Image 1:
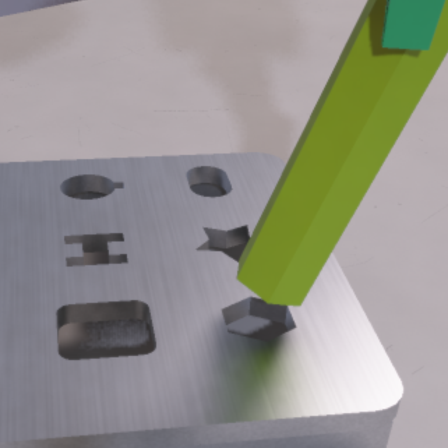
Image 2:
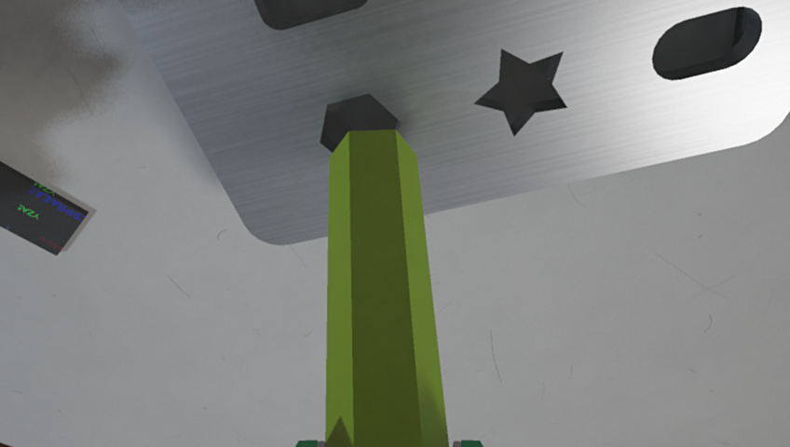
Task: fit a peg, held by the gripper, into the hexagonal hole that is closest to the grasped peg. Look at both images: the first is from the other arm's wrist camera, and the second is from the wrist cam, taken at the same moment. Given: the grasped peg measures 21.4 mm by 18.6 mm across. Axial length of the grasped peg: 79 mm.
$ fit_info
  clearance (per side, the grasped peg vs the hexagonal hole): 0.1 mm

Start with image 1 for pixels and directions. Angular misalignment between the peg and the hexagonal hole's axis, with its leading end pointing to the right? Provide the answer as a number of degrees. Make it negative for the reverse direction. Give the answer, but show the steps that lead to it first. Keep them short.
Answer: Leading end at (269, 283)
50 mm back along its center line: (365, 103)
If it were straight, that would be at (289, 87)
The difference has a component of 78.4 px to the right
At about 4.47 px/mm, that's 78.4 / 4.47 = 17.5 mm
Its tail end leans asin(17.5 / 50) = 20° that way, so its leading end points to the left
Answer: -20
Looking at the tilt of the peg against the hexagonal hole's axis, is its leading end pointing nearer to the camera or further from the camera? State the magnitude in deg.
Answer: 3 degrees nearer
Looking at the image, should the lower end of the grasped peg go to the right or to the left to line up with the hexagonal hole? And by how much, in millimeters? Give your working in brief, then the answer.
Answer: Leading end at (269, 283), hexagonal hole at (258, 318)
Gap along the axis ≈ 9.0 mm
Pushed straight in, it lands at (266, 311)
Its miss has a component of 7.3 px to the right
Scale that way ≈ 3.66 px/mm
Offset = 7.3 / 3.66 = 2.0 mm
Answer: 2.0 mm left
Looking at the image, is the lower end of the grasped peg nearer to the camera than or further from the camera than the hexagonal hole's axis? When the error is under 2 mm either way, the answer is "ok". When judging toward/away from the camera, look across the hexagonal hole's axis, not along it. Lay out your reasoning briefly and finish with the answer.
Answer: Image 1: leading end at (269, 283), hexagonal hole at (258, 318)
Image 2: leading end at (373, 156), hexagonal hole at (359, 132)
Let g be the gap along the axis, d the offset away from image 1's camera, and s the offset to the right in image 1
s ≈ 2.0 mm
In image 1 it looks 9.5 mm out along the axis: 0.83 g + 0.56 d = 9.5
In image 2 it looks 3.8 mm across the axis (right is positive): 0.99 d + 0.13 s = 3.8
Solving: g = 9.0 mm, d = 3.6 mm
Answer: Further
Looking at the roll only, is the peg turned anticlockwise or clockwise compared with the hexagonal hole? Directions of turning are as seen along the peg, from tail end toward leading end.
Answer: Clockwise
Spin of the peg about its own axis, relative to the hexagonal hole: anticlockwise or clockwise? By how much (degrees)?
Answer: 15 degrees clockwise
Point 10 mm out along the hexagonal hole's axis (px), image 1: (261, 286)
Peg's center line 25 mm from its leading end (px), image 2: (377, 245)
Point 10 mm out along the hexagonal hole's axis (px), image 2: (357, 151)
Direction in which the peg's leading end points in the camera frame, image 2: [-0.06, -0.84, 0.55]
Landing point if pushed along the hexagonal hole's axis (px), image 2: (373, 139)
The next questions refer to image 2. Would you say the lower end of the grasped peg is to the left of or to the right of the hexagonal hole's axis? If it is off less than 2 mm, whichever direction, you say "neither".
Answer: Right
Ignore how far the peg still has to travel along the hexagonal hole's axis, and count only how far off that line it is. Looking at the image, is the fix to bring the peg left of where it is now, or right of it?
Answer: The fix is to bring it left.
